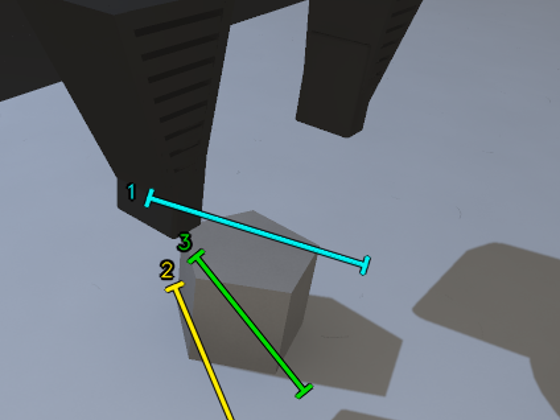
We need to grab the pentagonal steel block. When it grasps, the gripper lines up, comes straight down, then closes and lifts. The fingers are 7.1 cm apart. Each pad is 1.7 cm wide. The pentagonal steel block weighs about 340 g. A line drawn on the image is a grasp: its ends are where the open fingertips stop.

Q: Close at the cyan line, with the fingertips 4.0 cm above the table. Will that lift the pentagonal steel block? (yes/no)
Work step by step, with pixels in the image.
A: Open fingertips: (149, 197) and (365, 265)
Way in: clear.
Between the pads: nothing. They close 0.7 cm short of it.
Answer: no
